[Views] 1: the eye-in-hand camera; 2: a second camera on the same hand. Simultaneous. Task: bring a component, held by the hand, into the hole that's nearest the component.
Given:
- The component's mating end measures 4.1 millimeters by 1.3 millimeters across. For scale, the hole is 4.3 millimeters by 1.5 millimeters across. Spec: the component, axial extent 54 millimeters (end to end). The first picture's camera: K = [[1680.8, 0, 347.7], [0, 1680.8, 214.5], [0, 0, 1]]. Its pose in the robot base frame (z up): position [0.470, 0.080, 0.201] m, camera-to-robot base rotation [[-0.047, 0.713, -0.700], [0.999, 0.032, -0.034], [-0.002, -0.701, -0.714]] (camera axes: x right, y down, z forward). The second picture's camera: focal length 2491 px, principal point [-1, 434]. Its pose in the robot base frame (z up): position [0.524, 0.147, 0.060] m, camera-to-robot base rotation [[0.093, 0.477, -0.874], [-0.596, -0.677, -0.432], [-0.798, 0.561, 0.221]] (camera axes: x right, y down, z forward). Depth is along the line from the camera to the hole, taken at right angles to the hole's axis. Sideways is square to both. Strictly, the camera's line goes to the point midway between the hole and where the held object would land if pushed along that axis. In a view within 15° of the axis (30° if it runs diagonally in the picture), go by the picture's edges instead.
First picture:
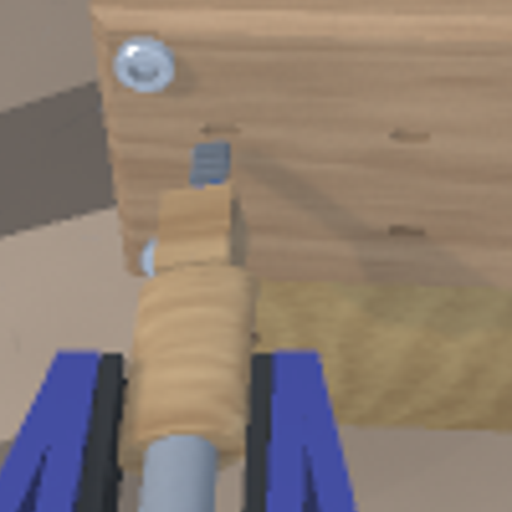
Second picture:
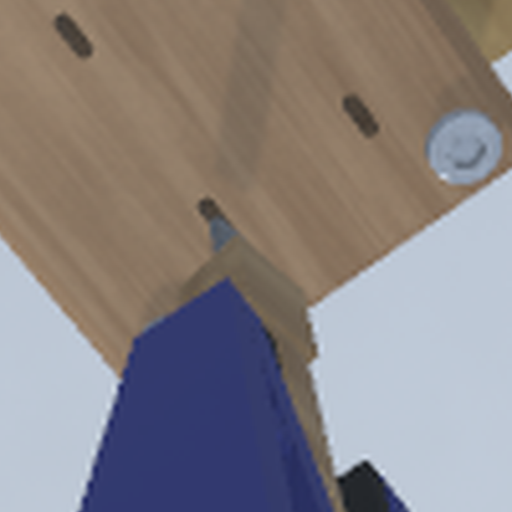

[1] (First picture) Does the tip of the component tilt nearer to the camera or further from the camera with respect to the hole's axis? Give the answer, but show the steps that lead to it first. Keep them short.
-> If it were straight, the component would be seen about 44° from end-on
It's seen about 39° from end-on
Its rear end leans 44 - 39 = 5° nearer to the camera, so its tip points further from the camera
So: Further

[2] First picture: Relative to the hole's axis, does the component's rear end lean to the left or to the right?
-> Right

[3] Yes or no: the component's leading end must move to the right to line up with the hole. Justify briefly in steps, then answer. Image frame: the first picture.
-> Tip at [212, 146], hole at [221, 131]
Gap along the axis ≈ 2.1 mm
Pushed straight in, it lands at [214, 133]
Its miss has a component of 7.2 px to the left
Scale that way ≈ 9.48 px/mm
Offset = 7.2 / 9.48 = 0.8 mm
So: Yes
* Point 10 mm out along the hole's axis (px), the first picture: [212, 198]
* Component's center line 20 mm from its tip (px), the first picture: [199, 276]
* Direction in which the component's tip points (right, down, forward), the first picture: [0.00, -0.65, 0.76]
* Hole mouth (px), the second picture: [216, 218]
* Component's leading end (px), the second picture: [228, 234]
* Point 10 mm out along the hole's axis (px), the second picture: [237, 269]
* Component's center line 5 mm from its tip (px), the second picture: [233, 260]
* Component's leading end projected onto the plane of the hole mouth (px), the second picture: [224, 223]
